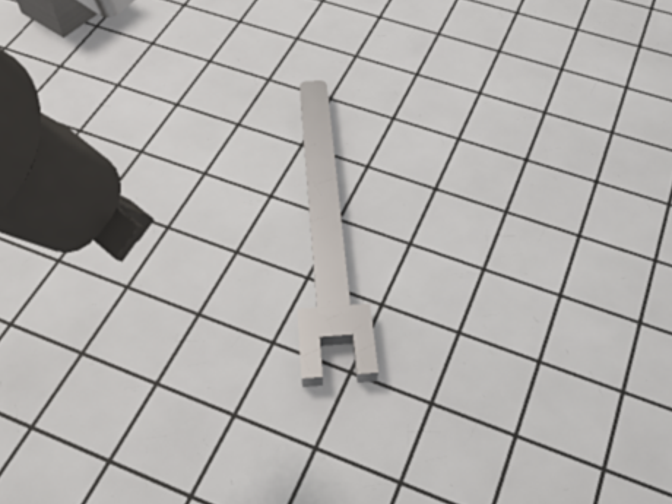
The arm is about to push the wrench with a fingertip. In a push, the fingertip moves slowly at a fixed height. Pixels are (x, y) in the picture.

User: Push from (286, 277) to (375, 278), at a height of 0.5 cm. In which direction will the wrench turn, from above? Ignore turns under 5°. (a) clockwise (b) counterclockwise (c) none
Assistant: b

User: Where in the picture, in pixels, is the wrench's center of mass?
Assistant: (326, 228)

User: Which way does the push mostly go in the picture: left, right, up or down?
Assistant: right
